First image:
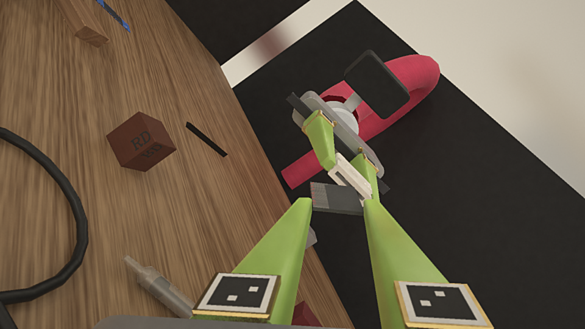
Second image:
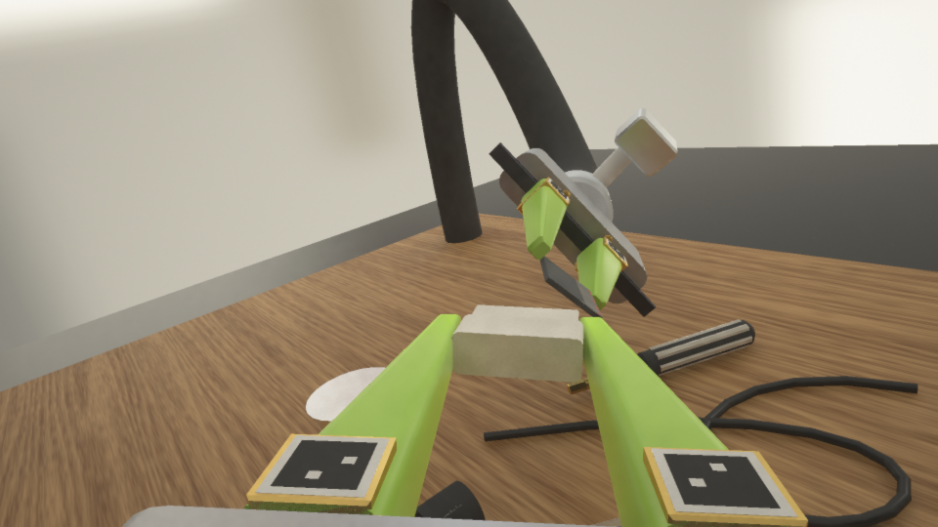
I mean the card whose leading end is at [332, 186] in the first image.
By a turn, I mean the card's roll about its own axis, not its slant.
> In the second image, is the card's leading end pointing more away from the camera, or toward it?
toward

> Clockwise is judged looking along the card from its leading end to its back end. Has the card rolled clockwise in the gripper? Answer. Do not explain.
no

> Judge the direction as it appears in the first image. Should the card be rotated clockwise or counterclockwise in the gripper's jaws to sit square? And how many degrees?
counterclockwise, 8°

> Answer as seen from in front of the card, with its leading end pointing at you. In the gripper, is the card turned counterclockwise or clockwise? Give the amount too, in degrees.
counterclockwise, 8°

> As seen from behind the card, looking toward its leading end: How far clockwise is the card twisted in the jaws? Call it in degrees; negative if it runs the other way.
8
